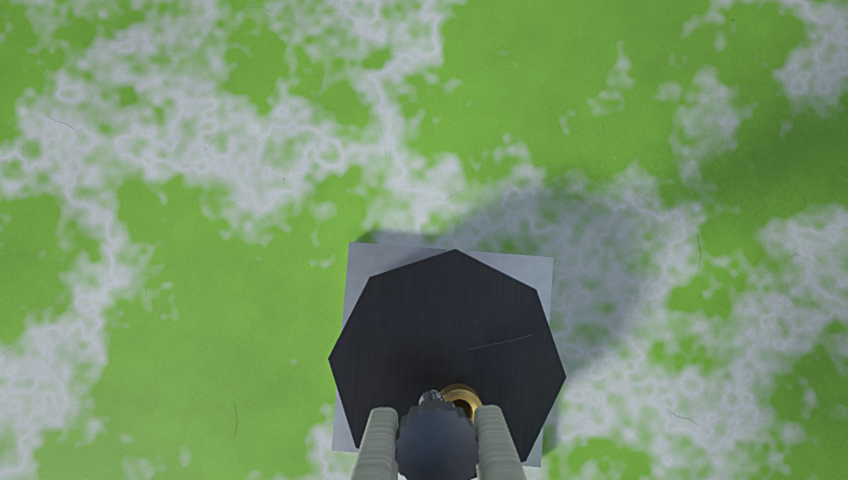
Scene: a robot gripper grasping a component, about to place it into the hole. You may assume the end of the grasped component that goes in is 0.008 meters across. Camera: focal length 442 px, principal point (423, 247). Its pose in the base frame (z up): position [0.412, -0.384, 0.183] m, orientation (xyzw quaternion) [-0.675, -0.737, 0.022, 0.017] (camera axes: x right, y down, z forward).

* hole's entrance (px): (459, 414)
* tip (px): (431, 402)
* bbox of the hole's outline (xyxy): [446, 400, 473, 428]
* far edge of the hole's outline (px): (462, 428)
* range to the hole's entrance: 15.0 cm
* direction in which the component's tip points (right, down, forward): [-0.01, 0.06, 1.00]
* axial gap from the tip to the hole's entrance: 3.7 mm
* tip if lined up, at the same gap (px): (460, 418)
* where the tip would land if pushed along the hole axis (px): (431, 399)
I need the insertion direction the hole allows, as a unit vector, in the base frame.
[0.00, 0.00, -1.00]
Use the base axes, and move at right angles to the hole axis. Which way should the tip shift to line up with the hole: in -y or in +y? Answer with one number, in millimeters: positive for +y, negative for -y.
9.3
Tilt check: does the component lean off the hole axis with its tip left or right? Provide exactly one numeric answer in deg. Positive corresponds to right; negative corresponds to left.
-1
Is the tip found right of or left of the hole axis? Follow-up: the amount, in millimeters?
8.1 mm left
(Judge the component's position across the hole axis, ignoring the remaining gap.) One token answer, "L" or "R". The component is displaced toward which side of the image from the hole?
L
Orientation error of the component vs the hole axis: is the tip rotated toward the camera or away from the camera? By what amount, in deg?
0°
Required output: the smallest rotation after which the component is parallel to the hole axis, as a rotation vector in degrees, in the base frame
[1, 1, 0]
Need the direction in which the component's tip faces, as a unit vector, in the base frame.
[0.01, -0.02, -1.00]
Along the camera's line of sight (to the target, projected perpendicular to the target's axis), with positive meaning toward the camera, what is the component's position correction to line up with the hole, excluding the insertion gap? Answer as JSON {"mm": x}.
{"mm": -6.0}
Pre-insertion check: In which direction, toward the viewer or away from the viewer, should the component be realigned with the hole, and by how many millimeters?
Away from the viewer, 6.0 mm
